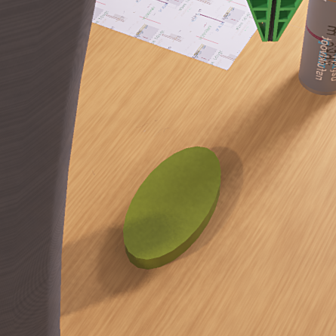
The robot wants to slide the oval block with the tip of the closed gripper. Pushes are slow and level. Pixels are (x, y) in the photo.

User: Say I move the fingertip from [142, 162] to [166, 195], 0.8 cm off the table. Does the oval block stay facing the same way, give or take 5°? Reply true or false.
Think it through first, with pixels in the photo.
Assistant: In the photo, it goes mostly down.
The center of mass is at [173, 204].
The push's line passes through the center of mass.
Pushing down, through the center of mass, slides it with almost no turn.
Answer: true
